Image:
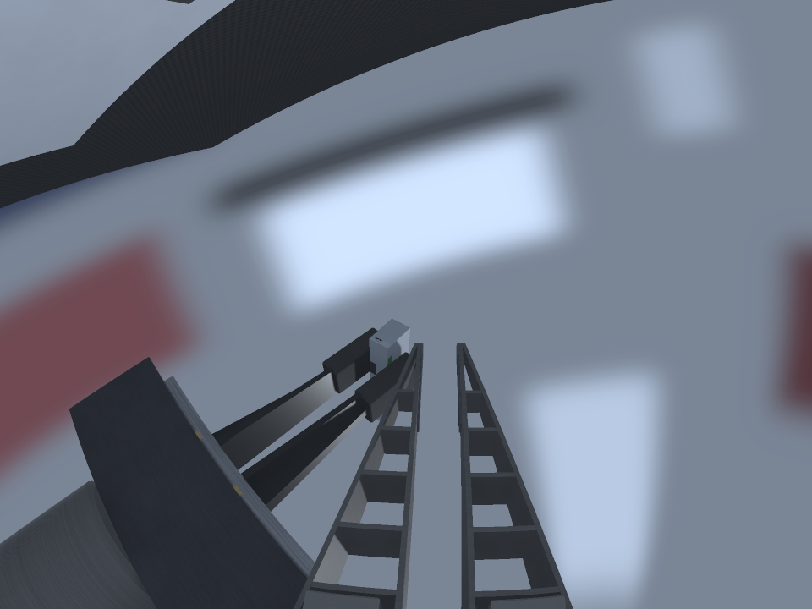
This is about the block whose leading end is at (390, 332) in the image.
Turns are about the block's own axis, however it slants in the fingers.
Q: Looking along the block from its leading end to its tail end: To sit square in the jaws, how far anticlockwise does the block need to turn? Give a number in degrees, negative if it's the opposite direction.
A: -9
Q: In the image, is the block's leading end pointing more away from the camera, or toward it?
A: toward
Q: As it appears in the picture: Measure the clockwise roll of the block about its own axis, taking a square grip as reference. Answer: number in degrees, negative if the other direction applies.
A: -9
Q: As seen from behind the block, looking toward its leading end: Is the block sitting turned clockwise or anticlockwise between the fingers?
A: clockwise
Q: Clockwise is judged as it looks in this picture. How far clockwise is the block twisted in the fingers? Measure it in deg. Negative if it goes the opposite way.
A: -9
